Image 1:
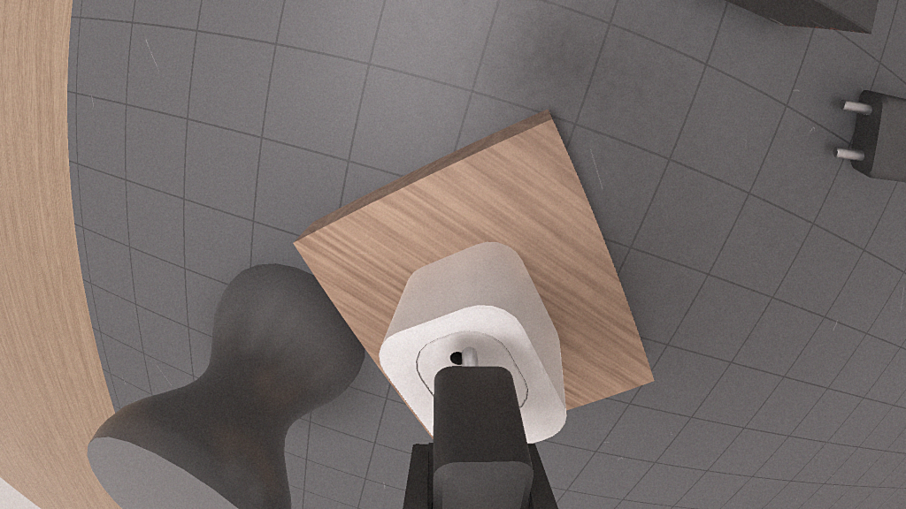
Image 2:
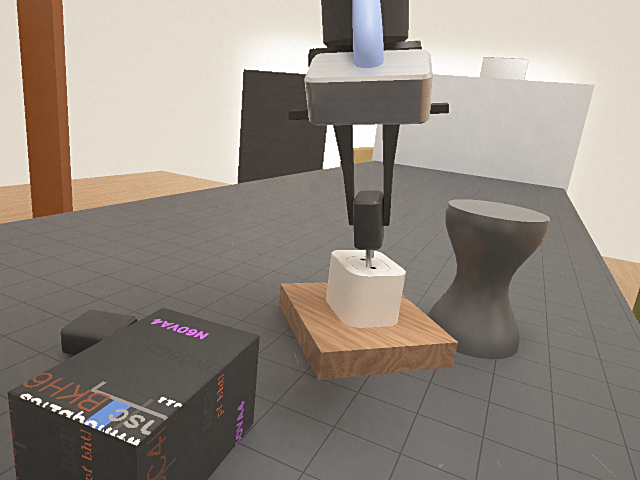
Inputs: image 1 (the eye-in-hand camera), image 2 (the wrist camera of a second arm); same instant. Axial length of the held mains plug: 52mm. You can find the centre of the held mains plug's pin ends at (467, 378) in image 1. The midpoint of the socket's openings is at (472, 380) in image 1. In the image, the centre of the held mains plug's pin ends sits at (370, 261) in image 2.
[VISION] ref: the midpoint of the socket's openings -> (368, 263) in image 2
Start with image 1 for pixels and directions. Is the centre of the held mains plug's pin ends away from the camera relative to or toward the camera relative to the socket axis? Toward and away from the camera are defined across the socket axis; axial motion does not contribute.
Toward
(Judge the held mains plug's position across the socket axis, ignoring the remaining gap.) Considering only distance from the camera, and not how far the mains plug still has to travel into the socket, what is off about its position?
It is too close to the camera
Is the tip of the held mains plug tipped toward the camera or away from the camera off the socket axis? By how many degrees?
6° away
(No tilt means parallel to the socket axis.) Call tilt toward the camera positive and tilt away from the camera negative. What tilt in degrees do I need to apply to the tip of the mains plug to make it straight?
+6°
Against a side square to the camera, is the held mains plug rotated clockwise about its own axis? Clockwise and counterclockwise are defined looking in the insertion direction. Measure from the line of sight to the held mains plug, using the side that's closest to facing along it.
Yes
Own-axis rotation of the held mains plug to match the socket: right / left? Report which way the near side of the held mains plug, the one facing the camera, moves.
Left
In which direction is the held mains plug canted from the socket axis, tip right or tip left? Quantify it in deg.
8° left
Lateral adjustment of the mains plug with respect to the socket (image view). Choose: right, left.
Right
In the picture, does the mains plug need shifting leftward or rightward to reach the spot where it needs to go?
It needs shifting rightward.
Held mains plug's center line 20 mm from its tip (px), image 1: (471, 423)
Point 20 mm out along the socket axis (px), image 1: (465, 428)
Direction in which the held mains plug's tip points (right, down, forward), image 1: [-0.03, -0.37, 0.93]
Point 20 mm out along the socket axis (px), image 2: (371, 238)
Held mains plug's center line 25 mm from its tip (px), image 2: (369, 230)
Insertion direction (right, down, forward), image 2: [-0.10, 0.96, 0.28]
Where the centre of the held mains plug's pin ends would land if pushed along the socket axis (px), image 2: (369, 265)
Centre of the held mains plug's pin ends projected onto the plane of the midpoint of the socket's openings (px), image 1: (468, 373)
